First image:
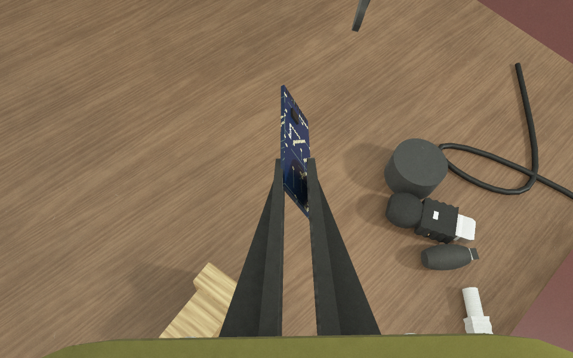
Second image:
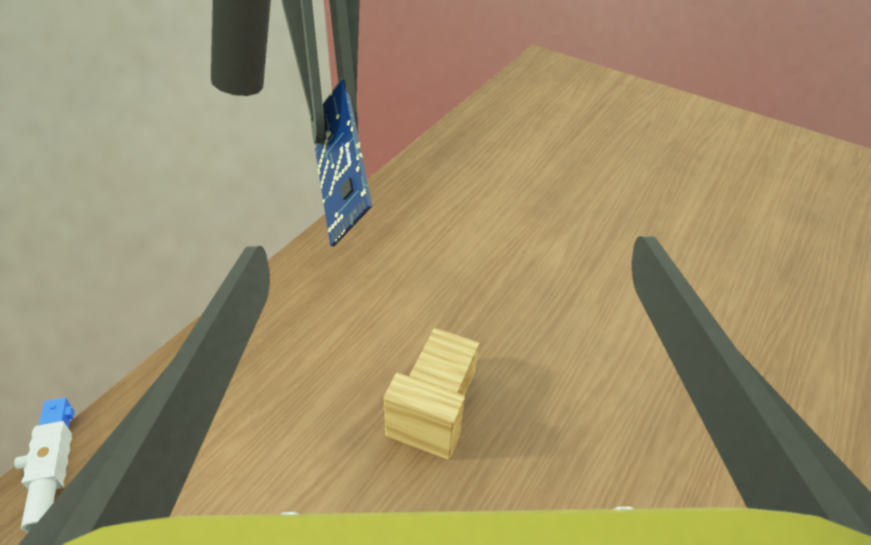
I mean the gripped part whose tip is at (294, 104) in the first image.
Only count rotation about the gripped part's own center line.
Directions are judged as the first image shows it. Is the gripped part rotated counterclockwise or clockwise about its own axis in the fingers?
Counterclockwise

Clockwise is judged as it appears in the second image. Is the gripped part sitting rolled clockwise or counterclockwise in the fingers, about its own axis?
Clockwise

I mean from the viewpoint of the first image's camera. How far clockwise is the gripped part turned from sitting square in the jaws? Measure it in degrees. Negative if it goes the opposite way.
-27

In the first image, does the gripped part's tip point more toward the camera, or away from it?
Away

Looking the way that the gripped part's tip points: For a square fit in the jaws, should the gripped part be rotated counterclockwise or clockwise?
Clockwise
